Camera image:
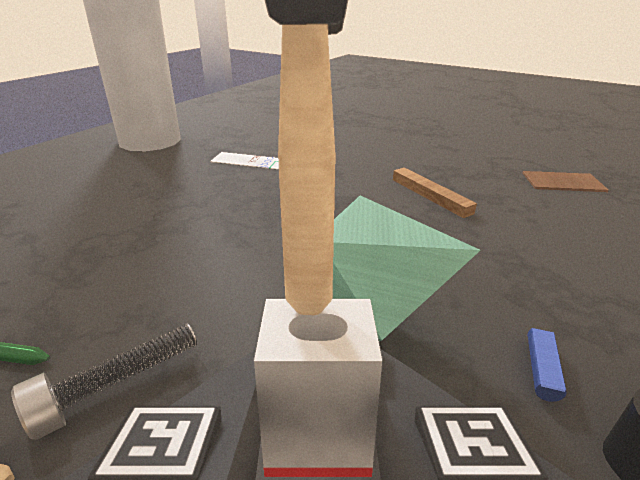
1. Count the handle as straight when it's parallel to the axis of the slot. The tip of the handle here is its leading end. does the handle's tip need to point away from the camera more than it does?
no
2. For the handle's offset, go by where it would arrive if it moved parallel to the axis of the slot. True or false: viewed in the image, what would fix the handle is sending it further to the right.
True
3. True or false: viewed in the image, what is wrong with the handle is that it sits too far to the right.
False
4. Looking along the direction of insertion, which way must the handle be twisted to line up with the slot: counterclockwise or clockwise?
counterclockwise
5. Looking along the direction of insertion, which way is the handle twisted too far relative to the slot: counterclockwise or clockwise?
clockwise
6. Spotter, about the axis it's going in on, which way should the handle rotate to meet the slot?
Counterclockwise
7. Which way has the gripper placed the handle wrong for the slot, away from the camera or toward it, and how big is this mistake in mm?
Away from the camera, 7 mm.
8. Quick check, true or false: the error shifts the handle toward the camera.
False
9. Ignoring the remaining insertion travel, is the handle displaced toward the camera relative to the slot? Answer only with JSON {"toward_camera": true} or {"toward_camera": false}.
{"toward_camera": false}
